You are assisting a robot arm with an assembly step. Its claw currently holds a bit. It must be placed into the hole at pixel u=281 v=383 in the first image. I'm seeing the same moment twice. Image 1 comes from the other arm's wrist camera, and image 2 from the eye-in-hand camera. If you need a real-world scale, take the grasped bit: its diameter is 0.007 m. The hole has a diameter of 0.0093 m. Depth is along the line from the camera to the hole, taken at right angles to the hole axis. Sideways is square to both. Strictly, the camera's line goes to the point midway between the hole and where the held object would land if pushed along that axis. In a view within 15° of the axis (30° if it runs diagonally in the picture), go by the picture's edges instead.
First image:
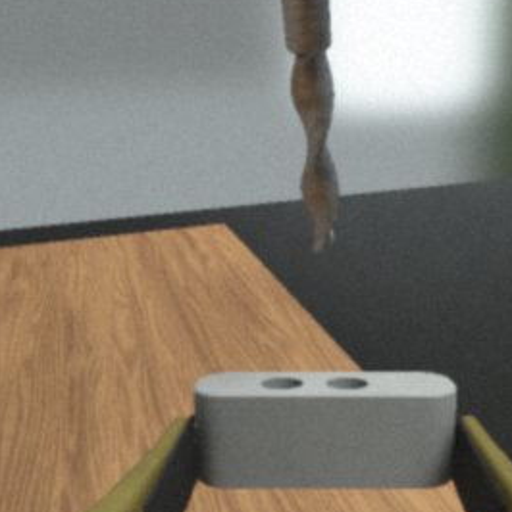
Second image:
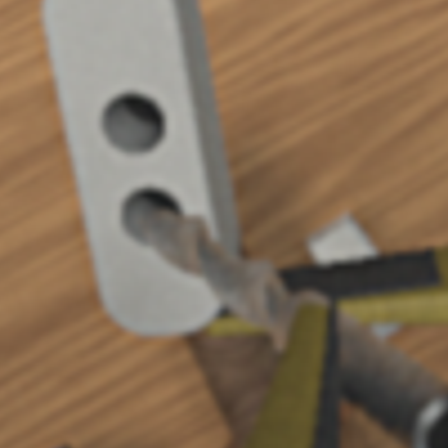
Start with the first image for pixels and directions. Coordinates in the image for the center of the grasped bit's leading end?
[323, 242]
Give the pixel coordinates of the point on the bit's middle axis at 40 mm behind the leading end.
[306, 15]
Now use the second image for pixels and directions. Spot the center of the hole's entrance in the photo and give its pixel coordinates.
[151, 217]
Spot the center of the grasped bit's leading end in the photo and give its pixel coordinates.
[165, 223]
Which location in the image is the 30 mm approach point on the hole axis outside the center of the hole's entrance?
[112, 297]
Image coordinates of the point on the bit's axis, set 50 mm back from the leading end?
[370, 374]
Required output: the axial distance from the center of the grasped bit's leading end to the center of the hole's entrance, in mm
31 mm
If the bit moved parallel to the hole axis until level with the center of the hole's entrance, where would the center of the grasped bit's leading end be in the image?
[198, 150]
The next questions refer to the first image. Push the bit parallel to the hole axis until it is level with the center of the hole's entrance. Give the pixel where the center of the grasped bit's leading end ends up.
[323, 394]
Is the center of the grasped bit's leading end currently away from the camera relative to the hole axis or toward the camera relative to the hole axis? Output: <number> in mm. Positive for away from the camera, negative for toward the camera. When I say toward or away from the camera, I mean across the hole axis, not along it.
-9
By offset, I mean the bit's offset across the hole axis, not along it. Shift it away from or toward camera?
Away
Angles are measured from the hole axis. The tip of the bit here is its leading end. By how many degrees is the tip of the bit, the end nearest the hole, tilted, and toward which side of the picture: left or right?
5° to the right
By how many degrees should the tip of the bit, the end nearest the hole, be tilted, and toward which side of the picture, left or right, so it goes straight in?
5° to the left
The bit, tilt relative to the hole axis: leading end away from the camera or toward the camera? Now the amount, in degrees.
away, 31 deg
